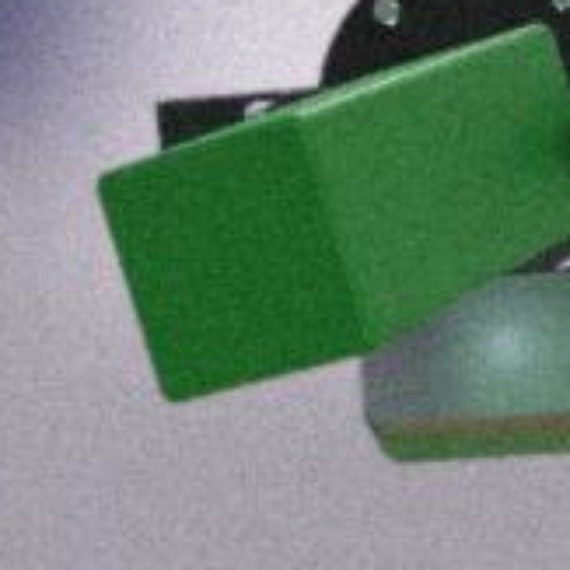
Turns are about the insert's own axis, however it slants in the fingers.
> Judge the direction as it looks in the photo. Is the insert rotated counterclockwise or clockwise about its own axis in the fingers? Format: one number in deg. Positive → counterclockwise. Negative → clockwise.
13
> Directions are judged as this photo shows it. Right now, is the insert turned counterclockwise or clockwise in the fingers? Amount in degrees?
13° counterclockwise
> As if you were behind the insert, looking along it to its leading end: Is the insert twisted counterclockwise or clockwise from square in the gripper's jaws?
Clockwise
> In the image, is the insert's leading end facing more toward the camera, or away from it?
Toward
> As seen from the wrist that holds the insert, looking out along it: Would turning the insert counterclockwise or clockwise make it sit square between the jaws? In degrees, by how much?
13° counterclockwise
